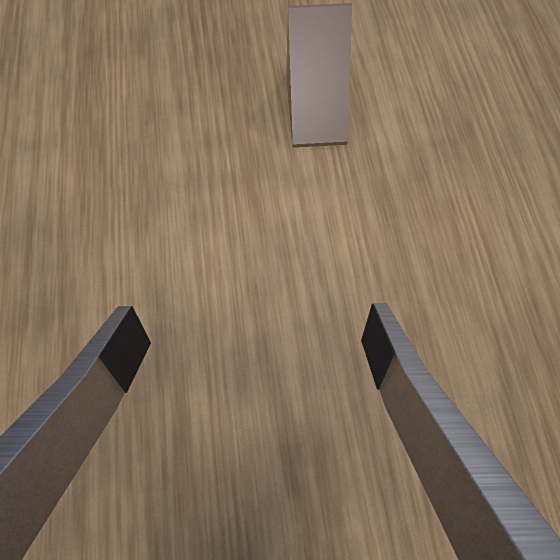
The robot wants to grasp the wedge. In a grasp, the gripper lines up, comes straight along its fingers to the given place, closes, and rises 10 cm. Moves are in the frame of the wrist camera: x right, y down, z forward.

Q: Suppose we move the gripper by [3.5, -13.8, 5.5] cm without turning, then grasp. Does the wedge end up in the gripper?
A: No.
